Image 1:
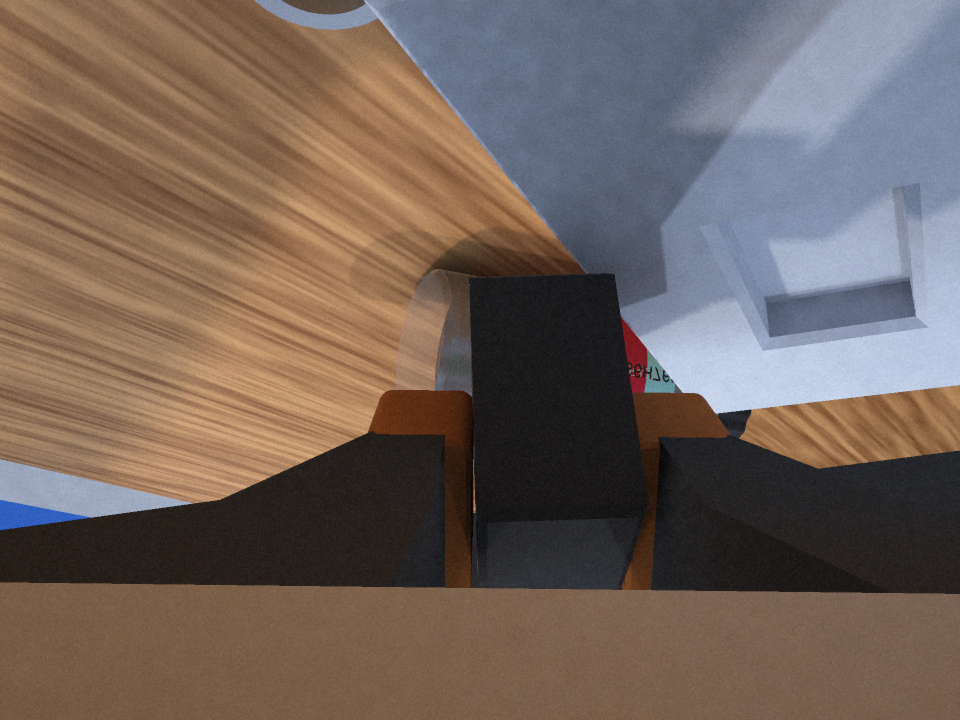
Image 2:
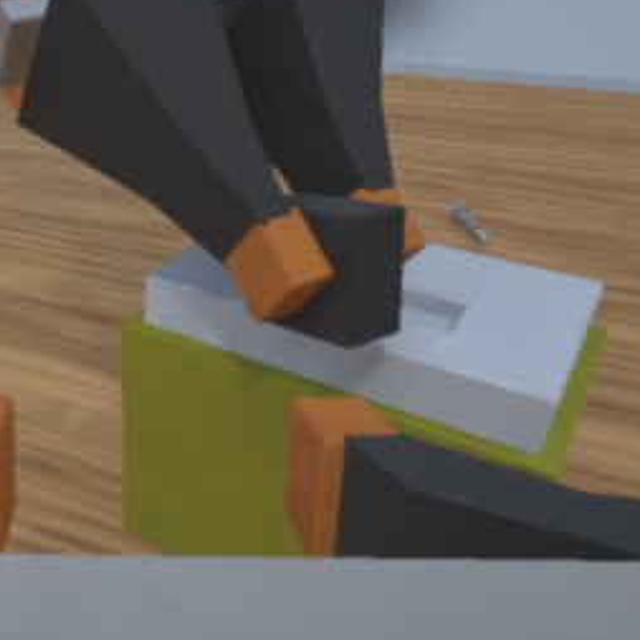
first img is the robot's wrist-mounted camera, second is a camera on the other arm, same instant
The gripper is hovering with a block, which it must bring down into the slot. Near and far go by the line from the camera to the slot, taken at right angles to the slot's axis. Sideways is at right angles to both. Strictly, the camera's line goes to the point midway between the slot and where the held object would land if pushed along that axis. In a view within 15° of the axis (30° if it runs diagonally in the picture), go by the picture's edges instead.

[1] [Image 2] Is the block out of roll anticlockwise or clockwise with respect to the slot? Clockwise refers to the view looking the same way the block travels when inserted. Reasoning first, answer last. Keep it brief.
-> Across its leading end, its midline runs from [298, 333] to [342, 319]
Matched to the slot, that would run from [309, 335] to [331, 317]
So it's rolled about 25° clockwise
Answer: clockwise

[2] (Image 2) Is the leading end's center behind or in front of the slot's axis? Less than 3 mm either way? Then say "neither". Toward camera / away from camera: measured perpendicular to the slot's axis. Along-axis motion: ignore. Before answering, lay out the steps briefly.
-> Image 2: leading end at [320, 326], slot at [388, 297]
Image 1: leading end at [534, 357], slot at [826, 282]
Let g be the gap along the axis, d the offset away from image 2's camera, and s the offset to the right in image 2
s ≈ -13.5 mm
In image 2 it looks -8.6 mm out along the axis: 0.89 g + 0.46 d + 0.02 s = -8.6
In image 1 it looks -31.7 mm across the axis (right is positive): 0.95 d + 0.32 s = -31.7
Solving: g = 5.5 mm, d = -28.8 mm
Answer: in front

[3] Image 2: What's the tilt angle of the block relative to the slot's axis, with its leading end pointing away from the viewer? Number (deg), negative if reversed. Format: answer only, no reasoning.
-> -11
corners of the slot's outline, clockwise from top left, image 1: [714, 229], [905, 191], [917, 325], [770, 346]
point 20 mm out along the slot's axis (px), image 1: [850, 465]
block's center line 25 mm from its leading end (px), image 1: [551, 566]
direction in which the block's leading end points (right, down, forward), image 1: [-0.03, -0.82, 0.57]
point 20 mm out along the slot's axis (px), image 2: [404, 221]
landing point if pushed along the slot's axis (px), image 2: [317, 347]
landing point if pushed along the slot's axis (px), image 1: [534, 311]
